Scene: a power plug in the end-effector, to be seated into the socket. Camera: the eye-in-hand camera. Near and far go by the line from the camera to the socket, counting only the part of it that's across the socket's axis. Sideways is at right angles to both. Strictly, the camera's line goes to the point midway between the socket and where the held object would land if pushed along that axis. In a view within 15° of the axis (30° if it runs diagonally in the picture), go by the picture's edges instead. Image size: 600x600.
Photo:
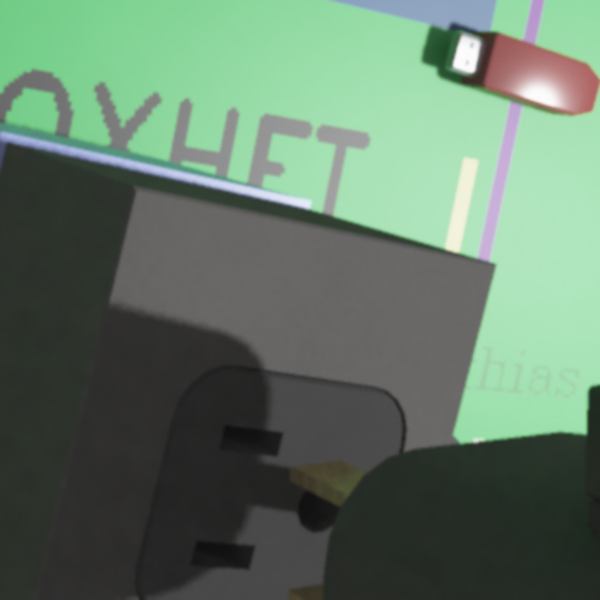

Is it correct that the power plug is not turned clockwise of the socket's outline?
Yes
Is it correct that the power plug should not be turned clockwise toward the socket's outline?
No
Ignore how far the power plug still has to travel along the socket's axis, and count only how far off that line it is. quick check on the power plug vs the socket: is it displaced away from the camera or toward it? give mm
away from the camera, 5.4 mm
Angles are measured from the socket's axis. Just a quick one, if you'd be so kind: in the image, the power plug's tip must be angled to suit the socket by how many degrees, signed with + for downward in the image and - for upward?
-6°
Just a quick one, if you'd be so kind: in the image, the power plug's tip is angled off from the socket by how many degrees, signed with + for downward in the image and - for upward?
+6°
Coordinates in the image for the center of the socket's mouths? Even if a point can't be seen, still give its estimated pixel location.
(276, 502)
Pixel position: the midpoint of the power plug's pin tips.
(351, 524)
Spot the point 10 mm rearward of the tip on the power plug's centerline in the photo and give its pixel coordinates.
(421, 561)
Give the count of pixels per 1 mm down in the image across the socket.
9.3
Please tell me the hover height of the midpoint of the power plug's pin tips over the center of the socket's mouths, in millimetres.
5.0
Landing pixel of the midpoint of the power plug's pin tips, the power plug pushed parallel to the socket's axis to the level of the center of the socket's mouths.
(323, 503)
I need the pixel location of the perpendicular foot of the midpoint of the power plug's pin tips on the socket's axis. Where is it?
(304, 523)
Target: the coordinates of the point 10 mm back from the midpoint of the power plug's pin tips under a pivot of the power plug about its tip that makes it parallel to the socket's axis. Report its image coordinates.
(418, 571)
